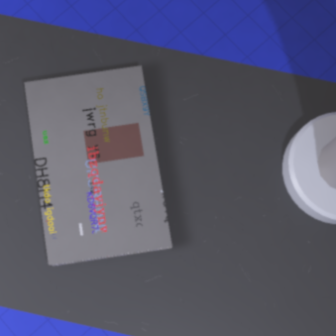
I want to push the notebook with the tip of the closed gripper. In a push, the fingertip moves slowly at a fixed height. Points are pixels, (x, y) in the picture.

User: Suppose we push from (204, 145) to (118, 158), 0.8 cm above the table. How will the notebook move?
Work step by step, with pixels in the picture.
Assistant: In the picture, it goes mostly left.
The center of mass is at (96, 164).
The push's line passes through the center of mass.
Pushing left, through the center of mass, slides it with almost no turn.
Answer: It slides along with almost no turn.
